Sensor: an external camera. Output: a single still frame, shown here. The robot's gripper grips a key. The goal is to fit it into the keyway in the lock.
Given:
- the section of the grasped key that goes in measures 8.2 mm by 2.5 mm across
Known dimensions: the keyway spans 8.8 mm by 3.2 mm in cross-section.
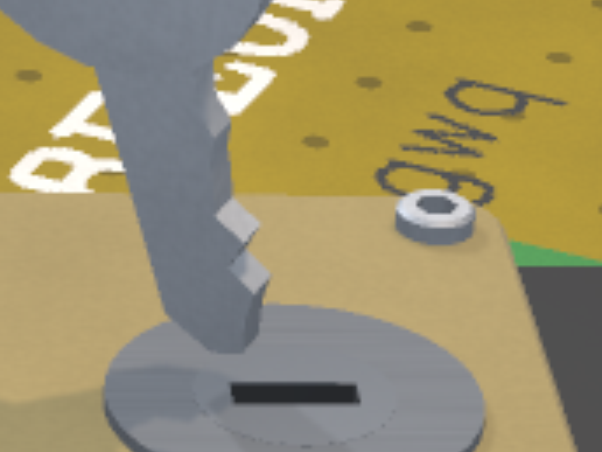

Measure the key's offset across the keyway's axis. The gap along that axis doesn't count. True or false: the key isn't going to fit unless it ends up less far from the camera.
True

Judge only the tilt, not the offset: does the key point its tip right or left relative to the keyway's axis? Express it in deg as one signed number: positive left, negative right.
-17

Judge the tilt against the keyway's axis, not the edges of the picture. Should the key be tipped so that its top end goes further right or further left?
right

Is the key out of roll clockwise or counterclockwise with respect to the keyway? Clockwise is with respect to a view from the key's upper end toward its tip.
clockwise

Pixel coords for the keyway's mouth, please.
(295, 394)

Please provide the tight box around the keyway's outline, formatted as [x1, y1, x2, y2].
[229, 383, 361, 406]

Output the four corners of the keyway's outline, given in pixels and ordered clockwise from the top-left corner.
(229, 383), (355, 383), (361, 406), (233, 405)

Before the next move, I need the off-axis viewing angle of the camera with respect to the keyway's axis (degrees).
61

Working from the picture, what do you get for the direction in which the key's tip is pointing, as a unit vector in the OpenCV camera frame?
[0.21, 0.84, 0.50]

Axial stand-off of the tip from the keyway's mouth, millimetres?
2.9 mm

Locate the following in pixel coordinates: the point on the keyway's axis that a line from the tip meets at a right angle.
(297, 357)

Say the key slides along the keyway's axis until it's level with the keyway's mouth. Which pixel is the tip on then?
(232, 380)

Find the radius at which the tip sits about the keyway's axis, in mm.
4.6
